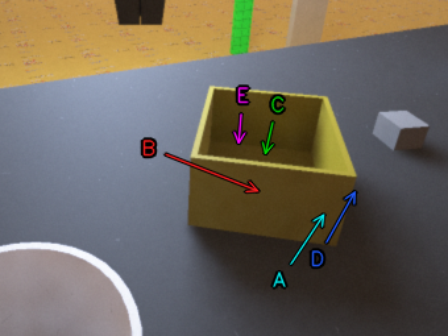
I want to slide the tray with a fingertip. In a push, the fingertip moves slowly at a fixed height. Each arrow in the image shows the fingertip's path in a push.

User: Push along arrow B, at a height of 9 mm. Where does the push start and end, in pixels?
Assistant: From (165, 154) to (257, 190)

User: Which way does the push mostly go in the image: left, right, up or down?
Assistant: right

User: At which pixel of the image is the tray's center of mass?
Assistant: (262, 161)

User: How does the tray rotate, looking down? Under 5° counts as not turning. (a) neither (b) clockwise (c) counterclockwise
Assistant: c
